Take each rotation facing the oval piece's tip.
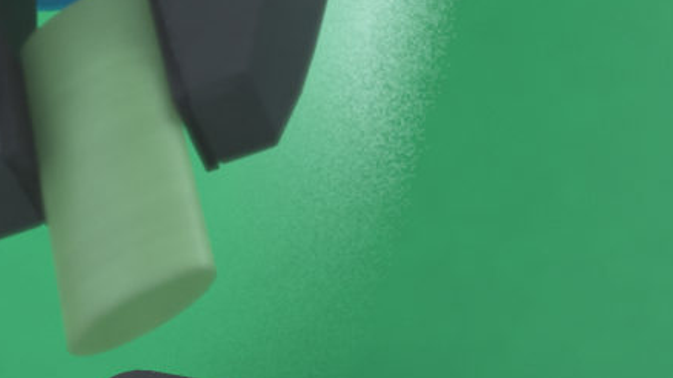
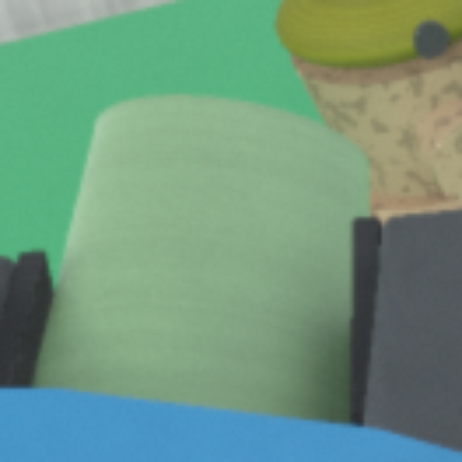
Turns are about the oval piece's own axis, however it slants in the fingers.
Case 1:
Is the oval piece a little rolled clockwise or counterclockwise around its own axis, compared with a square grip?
Counterclockwise
